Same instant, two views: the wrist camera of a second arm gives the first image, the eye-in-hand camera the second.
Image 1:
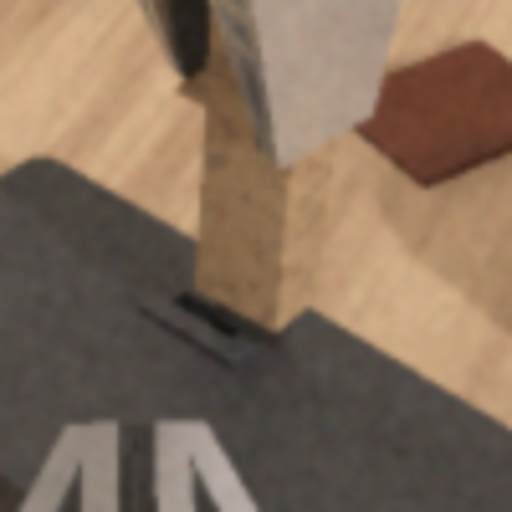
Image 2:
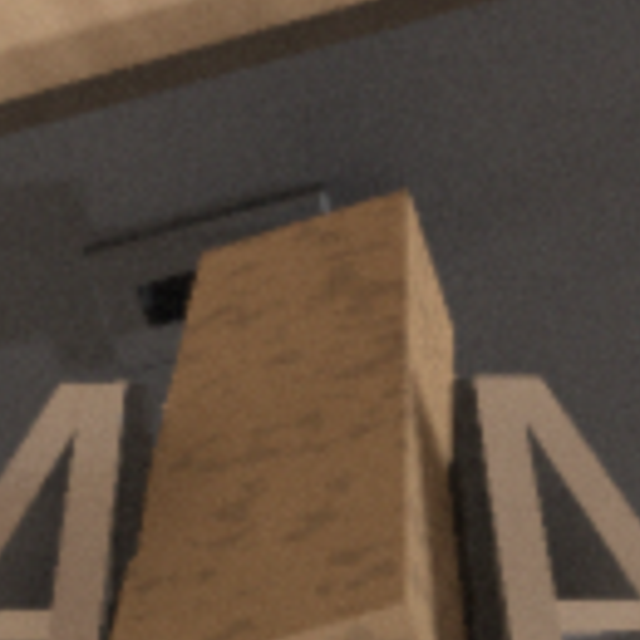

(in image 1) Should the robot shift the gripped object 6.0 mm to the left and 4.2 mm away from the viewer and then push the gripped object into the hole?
No. Roll the gripped object 2 degrees clockwise, as seen from its back end. Then make that move, and slide it straight in.
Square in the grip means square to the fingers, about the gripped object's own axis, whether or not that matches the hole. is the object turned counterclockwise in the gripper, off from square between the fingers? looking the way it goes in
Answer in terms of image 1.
yes
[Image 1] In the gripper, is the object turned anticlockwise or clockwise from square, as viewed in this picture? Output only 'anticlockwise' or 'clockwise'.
anticlockwise
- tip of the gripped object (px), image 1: (253, 331)
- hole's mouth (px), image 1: (208, 314)
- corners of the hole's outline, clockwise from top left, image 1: (170, 301), (185, 290), (246, 327), (231, 339)
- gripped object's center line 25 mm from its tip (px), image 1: (266, 179)
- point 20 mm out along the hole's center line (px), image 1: (213, 198)
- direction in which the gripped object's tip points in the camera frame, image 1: [-0.03, 0.65, 0.76]
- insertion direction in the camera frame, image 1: [-0.02, 0.63, 0.78]
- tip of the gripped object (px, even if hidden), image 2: (330, 259)
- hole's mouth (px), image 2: (221, 286)
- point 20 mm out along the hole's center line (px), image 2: (203, 398)
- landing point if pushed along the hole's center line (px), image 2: (330, 252)
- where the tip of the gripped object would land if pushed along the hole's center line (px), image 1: (252, 339)
